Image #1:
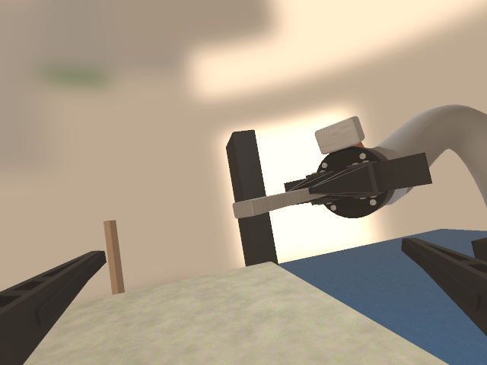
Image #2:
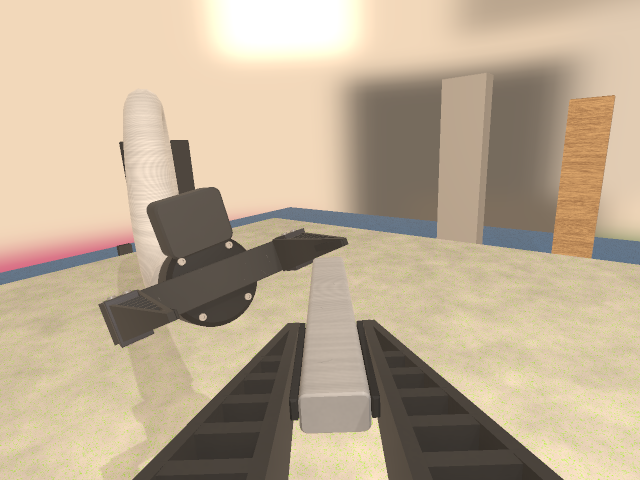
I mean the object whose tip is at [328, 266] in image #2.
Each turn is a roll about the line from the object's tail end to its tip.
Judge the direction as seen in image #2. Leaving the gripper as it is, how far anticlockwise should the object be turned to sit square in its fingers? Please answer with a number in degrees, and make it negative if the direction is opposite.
0
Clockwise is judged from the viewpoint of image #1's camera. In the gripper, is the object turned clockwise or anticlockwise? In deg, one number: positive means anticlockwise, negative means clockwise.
0
